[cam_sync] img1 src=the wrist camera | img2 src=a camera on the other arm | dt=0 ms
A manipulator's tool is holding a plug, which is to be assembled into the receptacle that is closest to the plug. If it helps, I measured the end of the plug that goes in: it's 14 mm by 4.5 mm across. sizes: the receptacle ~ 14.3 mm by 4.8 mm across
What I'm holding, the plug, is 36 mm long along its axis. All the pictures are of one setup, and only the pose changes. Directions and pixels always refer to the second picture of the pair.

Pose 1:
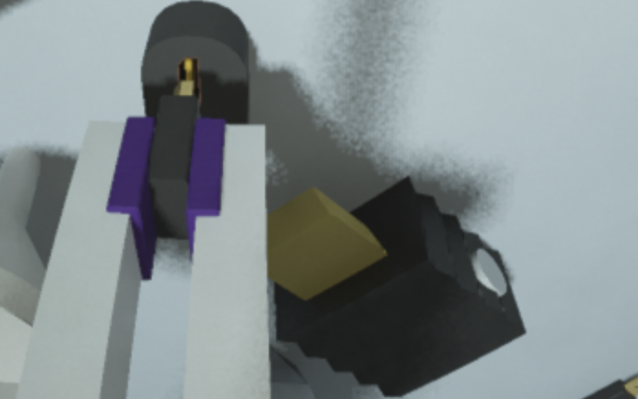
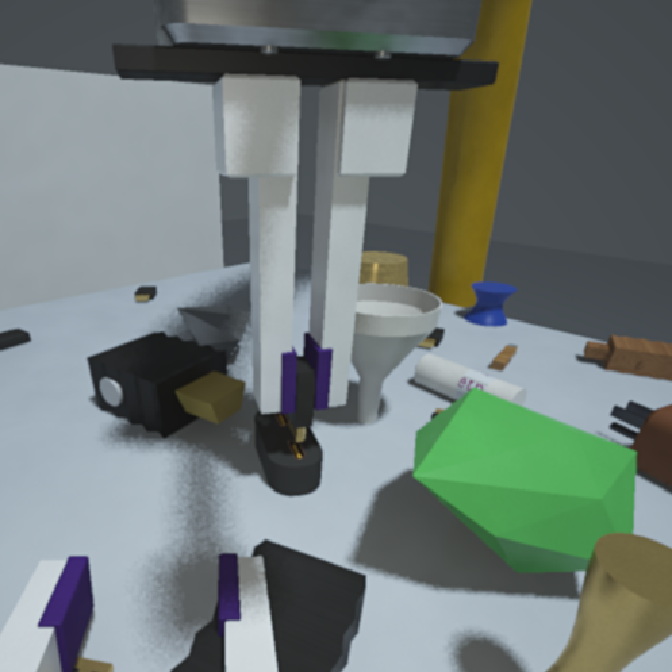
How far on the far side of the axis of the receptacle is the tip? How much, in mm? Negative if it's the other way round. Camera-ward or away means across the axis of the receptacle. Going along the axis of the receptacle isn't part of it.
0.0

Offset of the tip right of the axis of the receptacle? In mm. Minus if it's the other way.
0.0

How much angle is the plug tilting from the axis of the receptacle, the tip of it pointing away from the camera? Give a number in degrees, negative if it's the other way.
0

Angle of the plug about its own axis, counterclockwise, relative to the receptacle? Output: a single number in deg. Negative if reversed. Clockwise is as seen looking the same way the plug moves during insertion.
0
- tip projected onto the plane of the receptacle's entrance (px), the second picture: (296, 449)
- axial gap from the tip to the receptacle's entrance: 9.1 mm

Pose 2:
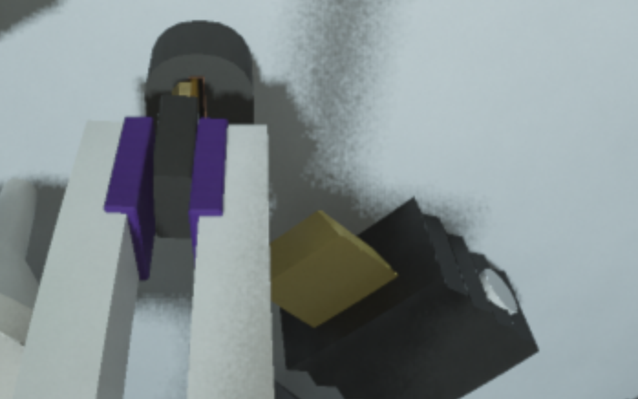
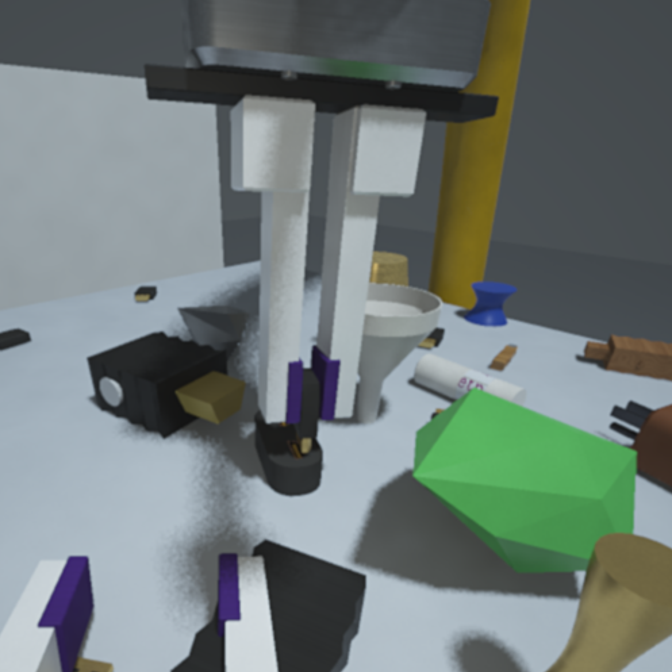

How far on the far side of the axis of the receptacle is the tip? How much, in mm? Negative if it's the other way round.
-0.3

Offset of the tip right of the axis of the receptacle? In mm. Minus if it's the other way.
3.1

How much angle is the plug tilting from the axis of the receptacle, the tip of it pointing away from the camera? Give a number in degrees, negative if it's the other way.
-2

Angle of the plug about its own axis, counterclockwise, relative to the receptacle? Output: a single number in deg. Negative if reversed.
-4
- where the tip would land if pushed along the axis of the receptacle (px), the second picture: (303, 450)
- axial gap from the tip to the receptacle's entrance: 3.2 mm

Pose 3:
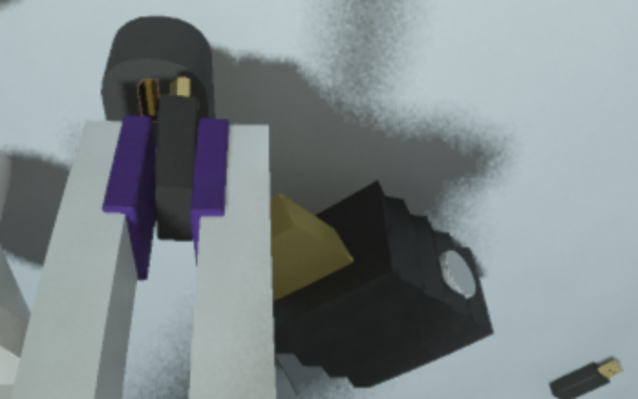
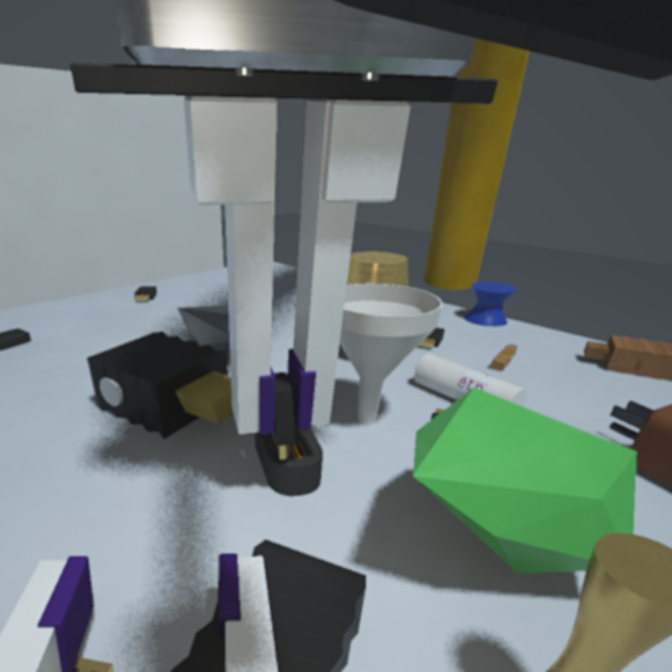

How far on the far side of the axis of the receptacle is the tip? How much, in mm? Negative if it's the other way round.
-6.9

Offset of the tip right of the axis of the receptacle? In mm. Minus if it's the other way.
-6.6

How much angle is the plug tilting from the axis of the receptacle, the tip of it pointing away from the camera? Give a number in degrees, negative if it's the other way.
1

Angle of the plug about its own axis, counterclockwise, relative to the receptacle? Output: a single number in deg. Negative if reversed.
-6
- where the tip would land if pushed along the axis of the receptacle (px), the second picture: (282, 457)
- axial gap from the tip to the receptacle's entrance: 4.2 mm

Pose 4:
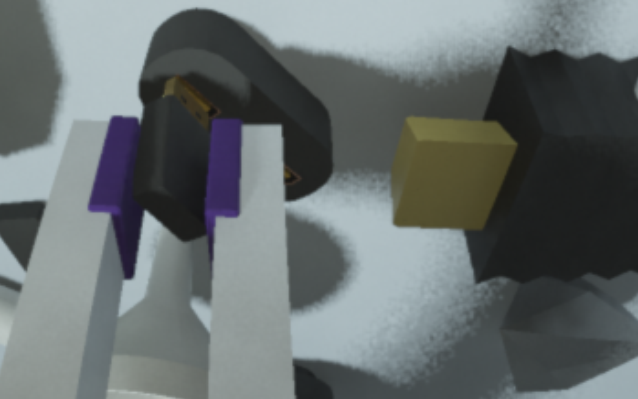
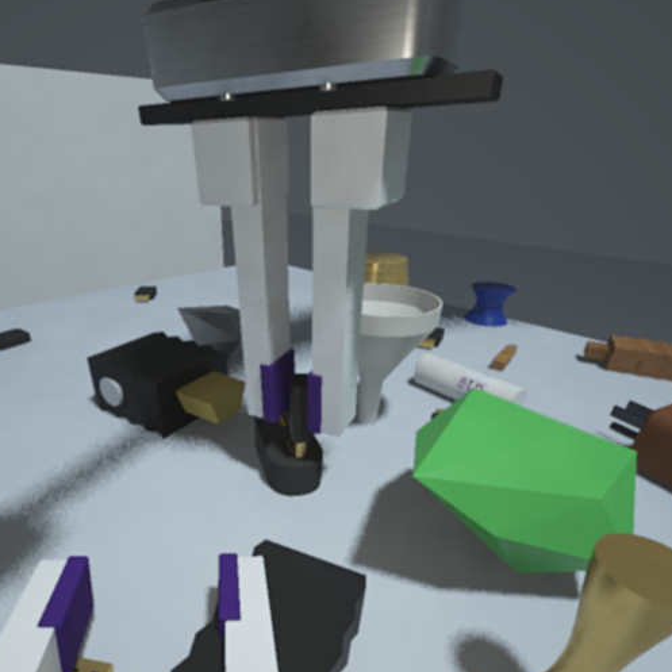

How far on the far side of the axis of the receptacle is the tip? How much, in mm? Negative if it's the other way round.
-1.0

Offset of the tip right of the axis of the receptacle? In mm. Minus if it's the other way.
1.3

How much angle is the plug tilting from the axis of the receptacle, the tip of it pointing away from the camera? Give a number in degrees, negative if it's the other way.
-4

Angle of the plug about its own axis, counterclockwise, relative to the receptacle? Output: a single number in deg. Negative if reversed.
-10
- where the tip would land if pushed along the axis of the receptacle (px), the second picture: (299, 450)
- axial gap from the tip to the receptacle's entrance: 0.6 mm

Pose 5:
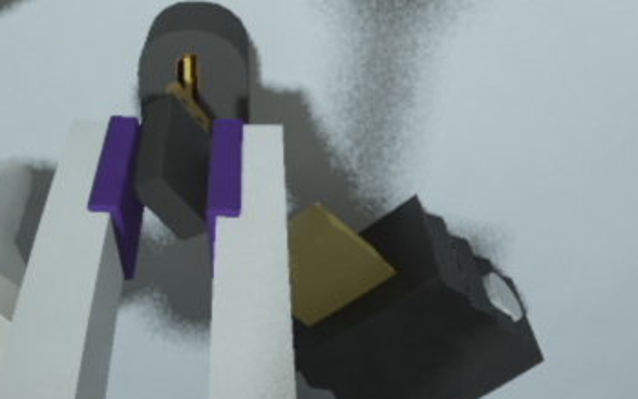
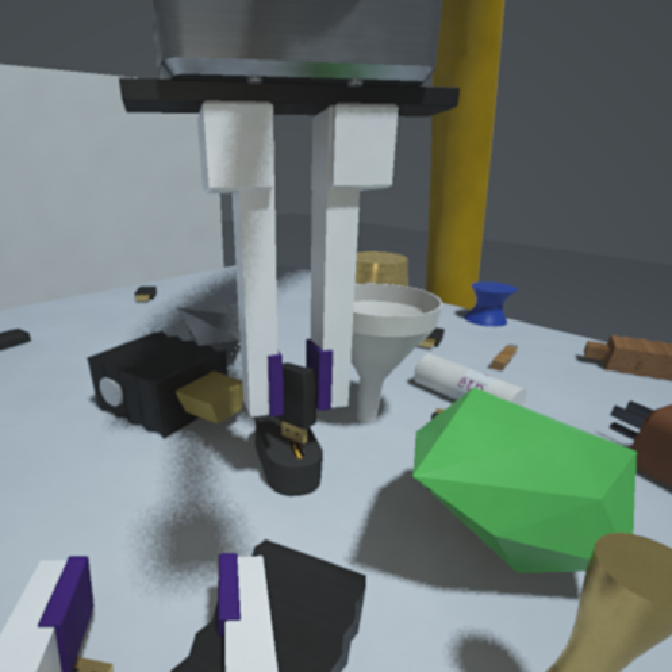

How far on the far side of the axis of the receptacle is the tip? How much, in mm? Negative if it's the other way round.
4.2

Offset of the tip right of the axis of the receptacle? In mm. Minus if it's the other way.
-1.0

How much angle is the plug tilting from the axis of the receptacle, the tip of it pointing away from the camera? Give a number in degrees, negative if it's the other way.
-6

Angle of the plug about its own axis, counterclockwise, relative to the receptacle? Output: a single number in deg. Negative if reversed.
32
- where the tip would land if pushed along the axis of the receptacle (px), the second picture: (295, 444)
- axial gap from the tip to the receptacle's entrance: 3.7 mm
